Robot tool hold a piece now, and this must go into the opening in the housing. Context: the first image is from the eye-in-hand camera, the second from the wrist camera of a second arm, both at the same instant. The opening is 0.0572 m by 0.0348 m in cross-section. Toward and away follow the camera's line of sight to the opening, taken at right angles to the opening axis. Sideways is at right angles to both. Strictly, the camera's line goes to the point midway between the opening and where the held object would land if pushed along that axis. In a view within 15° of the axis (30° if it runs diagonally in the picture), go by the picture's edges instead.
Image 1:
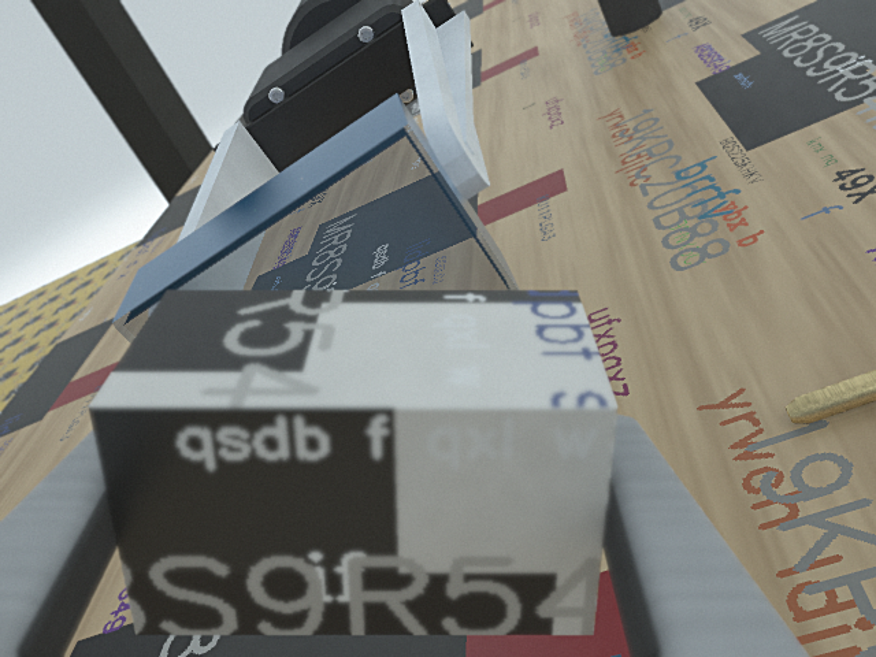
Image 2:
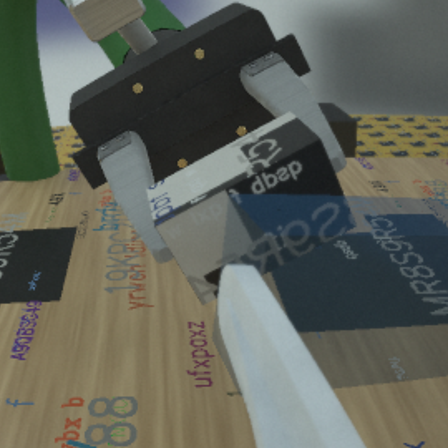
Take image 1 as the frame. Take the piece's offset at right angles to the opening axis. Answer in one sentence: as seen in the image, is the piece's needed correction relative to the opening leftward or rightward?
Its needed correction is leftward.

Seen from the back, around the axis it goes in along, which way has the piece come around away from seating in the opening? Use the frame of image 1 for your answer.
Clockwise

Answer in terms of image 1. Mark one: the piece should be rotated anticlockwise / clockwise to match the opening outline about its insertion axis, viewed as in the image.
anticlockwise

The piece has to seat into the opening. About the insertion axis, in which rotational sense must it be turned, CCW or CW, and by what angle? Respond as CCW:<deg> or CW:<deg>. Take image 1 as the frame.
CCW:33

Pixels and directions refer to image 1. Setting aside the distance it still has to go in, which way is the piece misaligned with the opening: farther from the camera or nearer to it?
Nearer

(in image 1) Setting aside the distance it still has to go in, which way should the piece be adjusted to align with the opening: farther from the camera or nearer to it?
Farther

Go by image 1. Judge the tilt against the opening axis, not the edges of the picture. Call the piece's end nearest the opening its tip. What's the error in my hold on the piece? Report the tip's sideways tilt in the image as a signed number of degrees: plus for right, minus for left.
7°

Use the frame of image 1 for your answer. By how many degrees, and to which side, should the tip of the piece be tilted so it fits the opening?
7° to the left

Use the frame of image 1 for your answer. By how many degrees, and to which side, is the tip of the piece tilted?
7° to the right
